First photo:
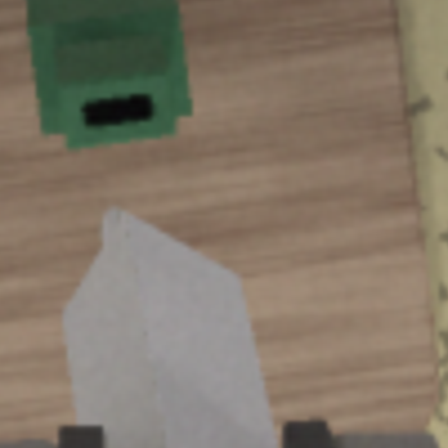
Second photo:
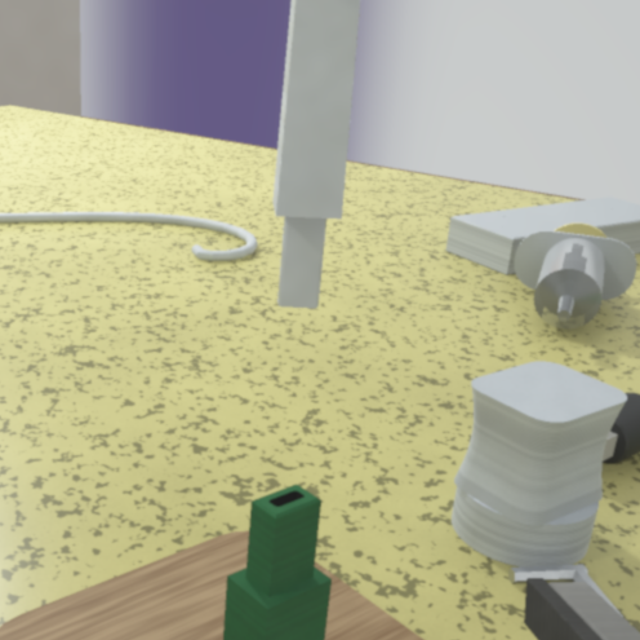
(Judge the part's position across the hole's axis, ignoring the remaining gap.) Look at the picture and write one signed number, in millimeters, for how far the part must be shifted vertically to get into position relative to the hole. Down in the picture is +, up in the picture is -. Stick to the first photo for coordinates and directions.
-1 mm
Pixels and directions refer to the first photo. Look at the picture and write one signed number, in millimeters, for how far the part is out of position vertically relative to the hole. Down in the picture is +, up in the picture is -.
+1 mm
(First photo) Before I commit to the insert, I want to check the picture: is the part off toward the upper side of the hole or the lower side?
It's off toward the lower side in the picture.
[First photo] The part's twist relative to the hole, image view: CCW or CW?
CW
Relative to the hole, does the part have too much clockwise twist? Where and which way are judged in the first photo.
Yes.
